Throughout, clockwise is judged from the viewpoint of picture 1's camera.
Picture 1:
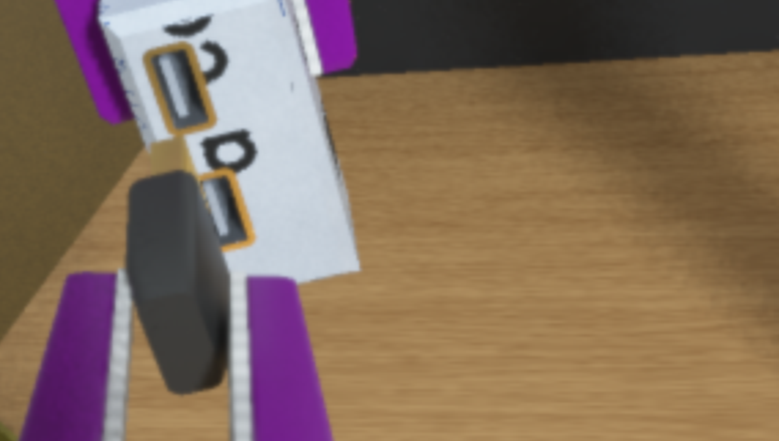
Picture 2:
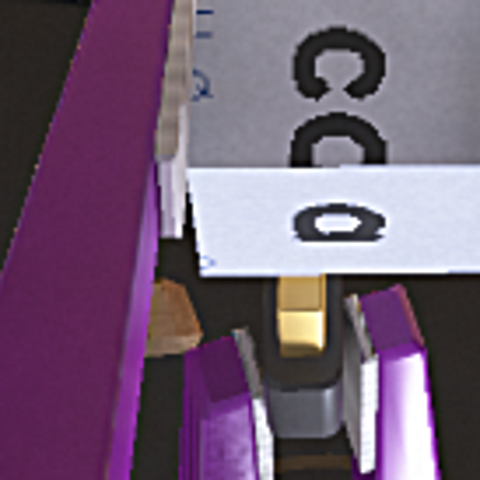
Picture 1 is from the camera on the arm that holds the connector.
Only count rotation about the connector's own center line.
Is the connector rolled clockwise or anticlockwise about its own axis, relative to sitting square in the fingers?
anticlockwise
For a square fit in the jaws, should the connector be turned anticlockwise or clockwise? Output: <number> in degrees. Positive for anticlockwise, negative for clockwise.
-17.2
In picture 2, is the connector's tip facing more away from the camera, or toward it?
toward
